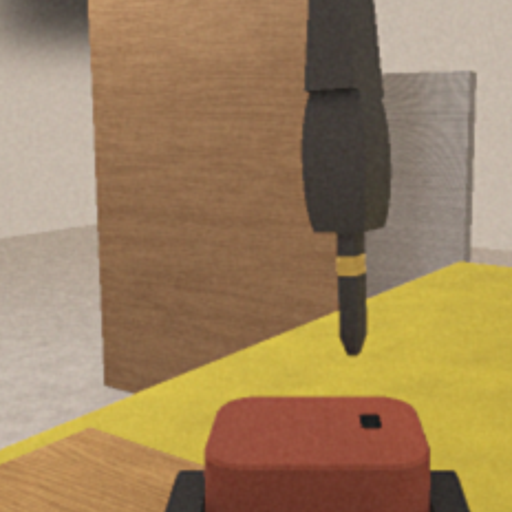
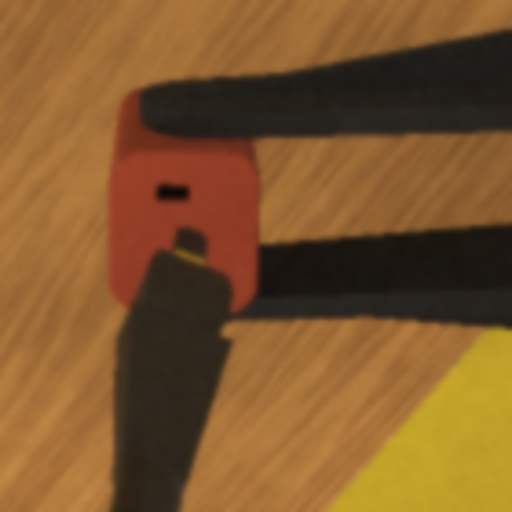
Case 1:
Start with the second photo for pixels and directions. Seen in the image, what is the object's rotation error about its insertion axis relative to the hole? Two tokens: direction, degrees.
clockwise 20.4

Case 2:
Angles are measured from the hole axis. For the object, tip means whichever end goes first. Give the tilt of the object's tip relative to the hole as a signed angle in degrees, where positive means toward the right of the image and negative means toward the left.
+4.7°

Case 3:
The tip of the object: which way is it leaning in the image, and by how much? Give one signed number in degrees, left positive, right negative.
-4.7°

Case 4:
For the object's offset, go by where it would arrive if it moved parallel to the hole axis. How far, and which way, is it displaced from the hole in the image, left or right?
2.9 mm right

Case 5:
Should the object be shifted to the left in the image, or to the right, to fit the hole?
It should be shifted to the left.

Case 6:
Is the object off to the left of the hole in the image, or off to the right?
It's off to the right.

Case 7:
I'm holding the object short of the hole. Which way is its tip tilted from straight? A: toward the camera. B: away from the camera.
A

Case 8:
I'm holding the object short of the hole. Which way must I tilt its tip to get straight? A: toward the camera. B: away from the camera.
B

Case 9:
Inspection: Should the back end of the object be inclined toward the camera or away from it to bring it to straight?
The back end should be inclined 1.8° toward the camera.

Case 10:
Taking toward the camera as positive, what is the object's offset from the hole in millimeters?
-2.5 mm
